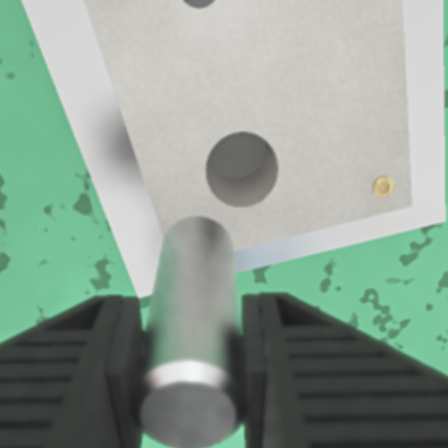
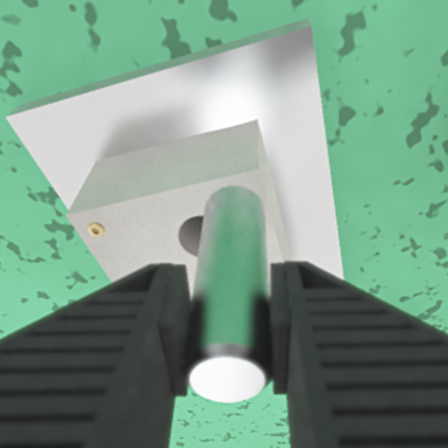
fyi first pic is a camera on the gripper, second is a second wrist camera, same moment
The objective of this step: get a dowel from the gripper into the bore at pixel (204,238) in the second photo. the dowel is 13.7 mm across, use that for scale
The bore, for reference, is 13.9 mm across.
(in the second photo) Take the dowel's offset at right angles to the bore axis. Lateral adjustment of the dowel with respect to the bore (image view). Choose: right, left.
Left

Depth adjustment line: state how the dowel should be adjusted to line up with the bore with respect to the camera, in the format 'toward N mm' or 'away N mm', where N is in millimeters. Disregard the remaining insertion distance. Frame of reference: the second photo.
away 13.8 mm

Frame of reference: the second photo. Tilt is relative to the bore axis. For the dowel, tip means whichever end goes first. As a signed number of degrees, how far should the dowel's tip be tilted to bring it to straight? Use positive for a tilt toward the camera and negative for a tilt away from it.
+2°
